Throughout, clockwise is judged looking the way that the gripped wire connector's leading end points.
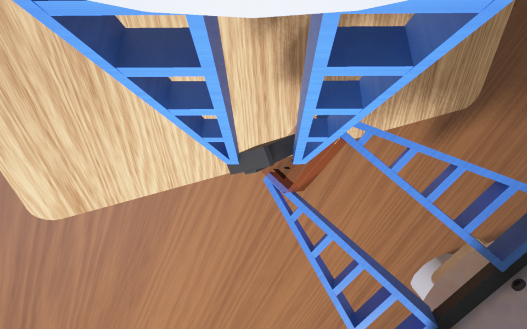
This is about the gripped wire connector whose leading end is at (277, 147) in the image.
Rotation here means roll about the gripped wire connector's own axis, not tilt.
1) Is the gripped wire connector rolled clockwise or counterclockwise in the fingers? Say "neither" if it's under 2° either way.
counterclockwise
